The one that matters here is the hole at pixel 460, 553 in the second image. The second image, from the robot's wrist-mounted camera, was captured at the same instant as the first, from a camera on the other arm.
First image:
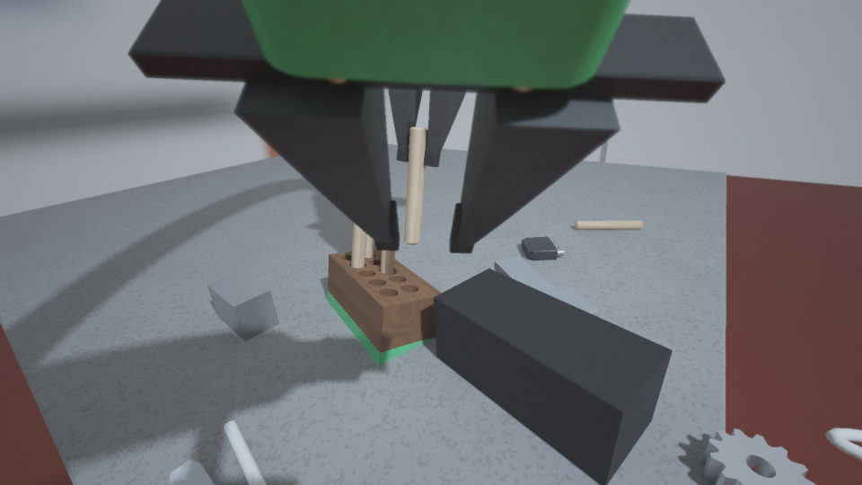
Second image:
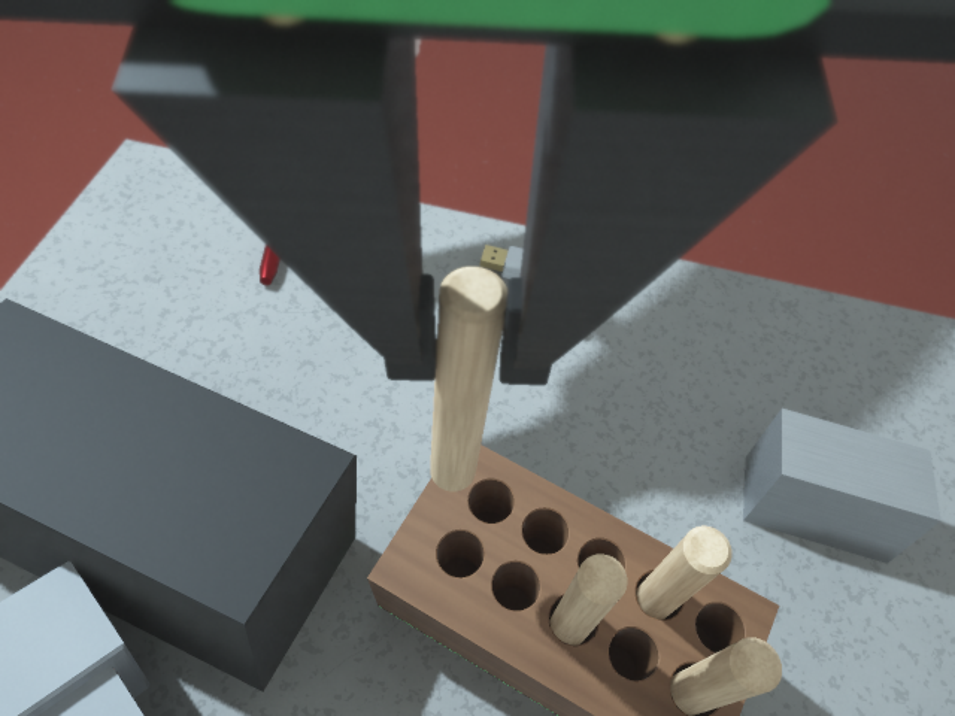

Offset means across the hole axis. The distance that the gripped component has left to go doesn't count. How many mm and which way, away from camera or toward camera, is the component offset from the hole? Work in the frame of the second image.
10.3 mm away from the camera.

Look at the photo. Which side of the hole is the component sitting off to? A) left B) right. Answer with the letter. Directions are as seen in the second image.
A

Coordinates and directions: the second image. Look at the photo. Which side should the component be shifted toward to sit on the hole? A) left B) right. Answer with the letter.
B

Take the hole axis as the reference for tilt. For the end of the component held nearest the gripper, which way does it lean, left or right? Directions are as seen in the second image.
right
